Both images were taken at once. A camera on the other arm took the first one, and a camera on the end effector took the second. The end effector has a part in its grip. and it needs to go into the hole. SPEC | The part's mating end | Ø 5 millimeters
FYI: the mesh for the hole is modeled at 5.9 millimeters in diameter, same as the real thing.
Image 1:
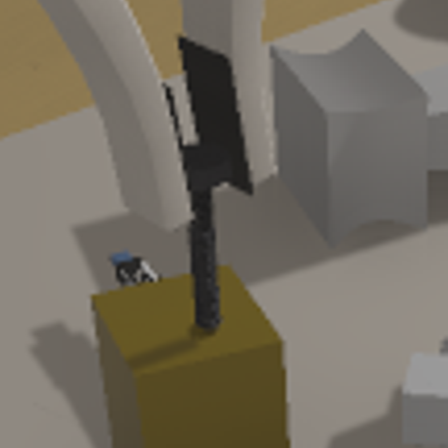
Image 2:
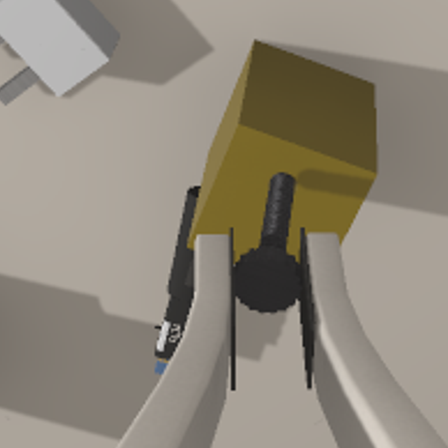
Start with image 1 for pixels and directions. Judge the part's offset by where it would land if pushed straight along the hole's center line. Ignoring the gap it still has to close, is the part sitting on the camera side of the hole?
Yes
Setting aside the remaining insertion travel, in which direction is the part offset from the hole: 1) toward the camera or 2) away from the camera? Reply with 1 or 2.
1
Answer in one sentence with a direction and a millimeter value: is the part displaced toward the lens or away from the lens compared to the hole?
It is displaced 2.1 mm toward the lens.
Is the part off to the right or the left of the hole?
It's off to the right.
